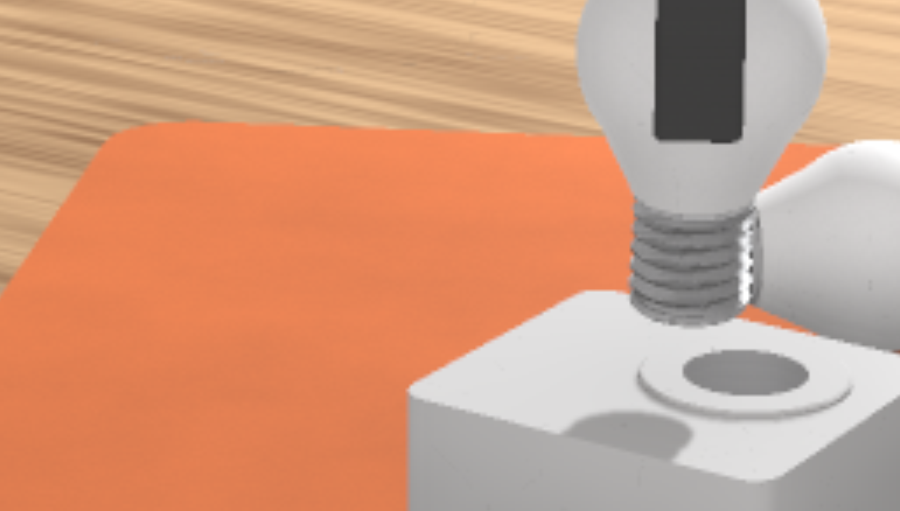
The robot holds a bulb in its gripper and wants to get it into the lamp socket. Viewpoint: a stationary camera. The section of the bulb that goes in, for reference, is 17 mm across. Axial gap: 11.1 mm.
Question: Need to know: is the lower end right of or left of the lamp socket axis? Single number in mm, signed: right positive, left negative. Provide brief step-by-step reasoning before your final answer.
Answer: Lower end at [688, 303], lamp socket at [745, 372]
Gap along the axis ≈ 11.1 mm
Pushed straight in, it lands at [685, 377]
Its miss has a component of 59.5 px left
Scale that way ≈ 7.18 px/mm
Offset = 59.5 / 7.18 = 8.3 mm
Answer: -8.3
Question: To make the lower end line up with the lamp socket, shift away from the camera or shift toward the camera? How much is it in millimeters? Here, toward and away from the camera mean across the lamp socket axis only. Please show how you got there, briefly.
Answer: Lower end at [688, 303], lamp socket at [745, 372]
Gap along the axis ≈ 11.1 mm
Pushed straight in, it lands at [685, 377]
Its miss has a component of 7.3 px toward the camera
Scale that way ≈ 2.6 px/mm
Offset = 7.3 / 2.6 = 2.8 mm
Answer: Away, 2.8 mm
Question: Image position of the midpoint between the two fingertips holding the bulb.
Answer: [696, 94]
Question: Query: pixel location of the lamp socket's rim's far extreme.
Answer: [745, 350]
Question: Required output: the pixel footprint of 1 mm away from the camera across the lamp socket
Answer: 2.6
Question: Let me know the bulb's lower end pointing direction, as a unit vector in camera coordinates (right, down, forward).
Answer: [0.00, 0.89, 0.45]
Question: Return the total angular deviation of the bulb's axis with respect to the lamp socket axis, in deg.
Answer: 5°
